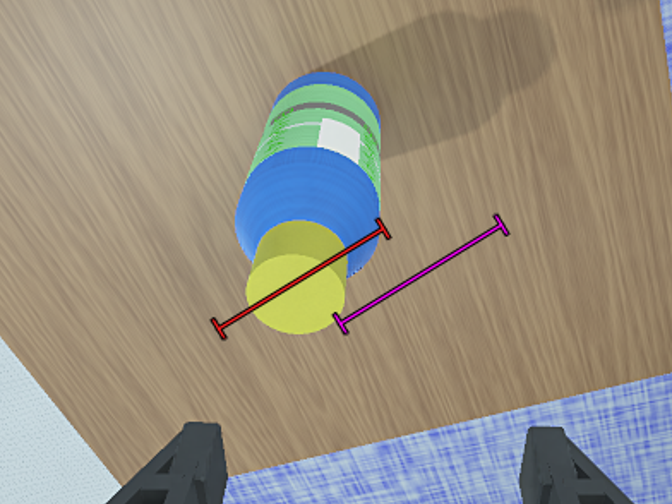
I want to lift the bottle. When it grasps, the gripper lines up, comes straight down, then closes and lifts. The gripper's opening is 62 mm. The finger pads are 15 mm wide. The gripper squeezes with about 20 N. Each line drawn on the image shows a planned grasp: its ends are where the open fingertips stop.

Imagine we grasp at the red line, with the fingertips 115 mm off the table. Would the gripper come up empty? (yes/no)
no
